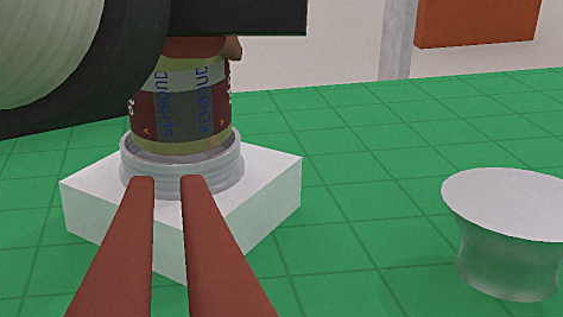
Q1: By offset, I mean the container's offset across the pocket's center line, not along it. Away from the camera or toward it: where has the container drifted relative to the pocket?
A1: Toward it

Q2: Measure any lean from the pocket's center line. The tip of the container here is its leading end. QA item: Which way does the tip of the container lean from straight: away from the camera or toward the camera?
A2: The tip leans 2° away from the camera.

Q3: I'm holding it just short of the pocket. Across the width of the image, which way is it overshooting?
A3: To the right.
